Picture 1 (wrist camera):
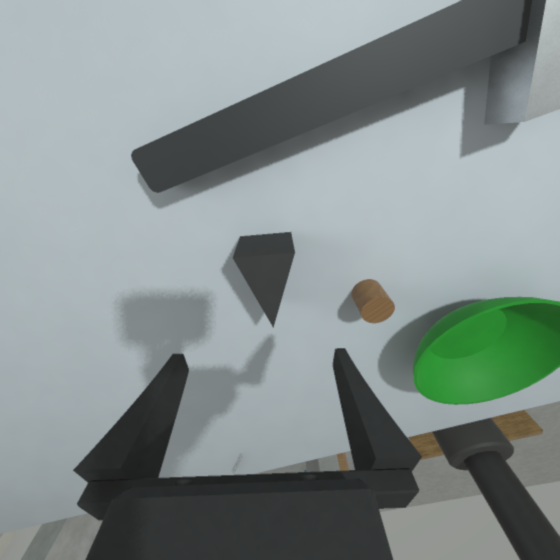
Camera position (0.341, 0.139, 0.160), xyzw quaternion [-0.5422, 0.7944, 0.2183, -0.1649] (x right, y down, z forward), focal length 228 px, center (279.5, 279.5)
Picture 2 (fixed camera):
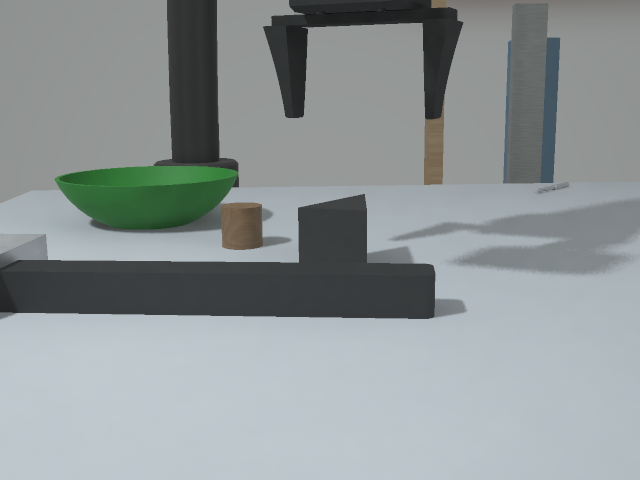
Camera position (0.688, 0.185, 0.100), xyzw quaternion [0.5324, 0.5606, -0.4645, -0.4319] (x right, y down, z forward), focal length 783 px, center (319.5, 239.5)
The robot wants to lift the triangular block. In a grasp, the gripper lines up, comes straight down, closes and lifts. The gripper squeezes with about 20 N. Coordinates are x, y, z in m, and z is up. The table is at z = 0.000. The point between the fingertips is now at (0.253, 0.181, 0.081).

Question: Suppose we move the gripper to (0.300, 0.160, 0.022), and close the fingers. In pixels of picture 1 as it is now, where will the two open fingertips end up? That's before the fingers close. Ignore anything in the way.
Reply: (204, 227) and (327, 223)

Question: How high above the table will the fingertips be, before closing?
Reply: 0.022 m

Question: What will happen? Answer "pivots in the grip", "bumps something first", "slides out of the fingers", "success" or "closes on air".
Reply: closes on air
